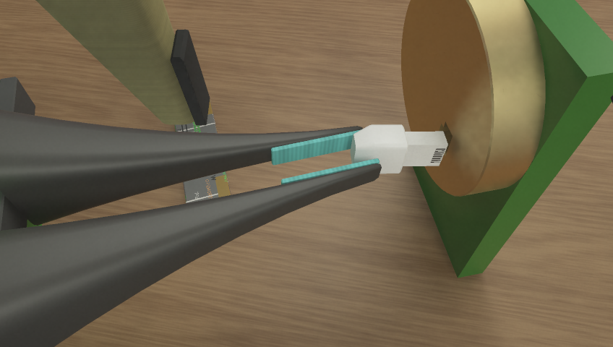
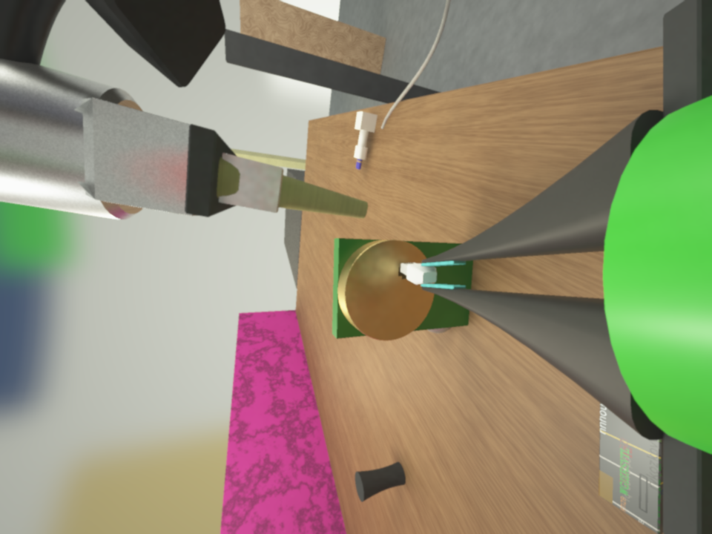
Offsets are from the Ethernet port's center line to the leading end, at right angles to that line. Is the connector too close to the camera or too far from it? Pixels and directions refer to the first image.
Too close

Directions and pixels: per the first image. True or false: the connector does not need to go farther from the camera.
False

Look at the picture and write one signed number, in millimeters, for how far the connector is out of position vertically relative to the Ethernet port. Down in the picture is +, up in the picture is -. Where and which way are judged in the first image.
+3.2 mm

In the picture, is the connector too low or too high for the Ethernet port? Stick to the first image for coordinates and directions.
It's too low in the picture.

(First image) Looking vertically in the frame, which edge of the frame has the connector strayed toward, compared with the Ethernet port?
The bottom edge

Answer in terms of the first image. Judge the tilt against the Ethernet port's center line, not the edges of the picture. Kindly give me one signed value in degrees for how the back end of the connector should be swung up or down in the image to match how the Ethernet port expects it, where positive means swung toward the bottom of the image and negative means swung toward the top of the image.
+9°

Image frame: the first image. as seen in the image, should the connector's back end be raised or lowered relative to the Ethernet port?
it should be lowered.

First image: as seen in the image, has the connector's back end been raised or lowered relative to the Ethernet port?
it's been raised.
